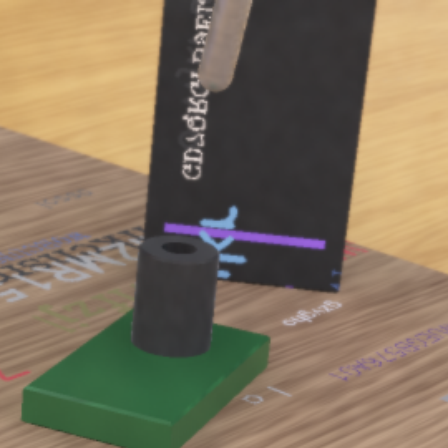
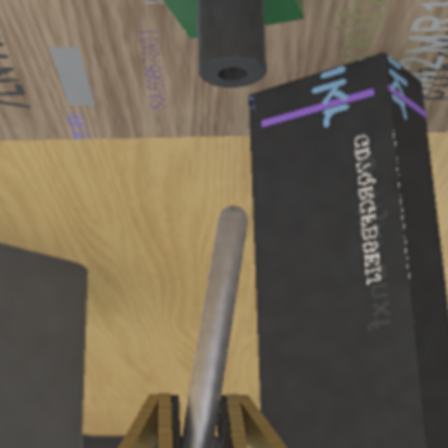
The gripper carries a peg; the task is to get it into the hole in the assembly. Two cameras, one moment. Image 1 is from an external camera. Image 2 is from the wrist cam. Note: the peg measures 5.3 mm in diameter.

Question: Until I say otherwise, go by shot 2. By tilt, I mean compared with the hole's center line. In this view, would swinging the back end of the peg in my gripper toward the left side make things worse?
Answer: Yes
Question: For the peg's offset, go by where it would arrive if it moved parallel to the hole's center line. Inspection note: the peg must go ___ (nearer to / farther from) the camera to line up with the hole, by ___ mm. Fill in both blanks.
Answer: Nearer to, 4.1 mm
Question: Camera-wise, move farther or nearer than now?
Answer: Nearer
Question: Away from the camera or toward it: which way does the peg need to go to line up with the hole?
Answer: toward
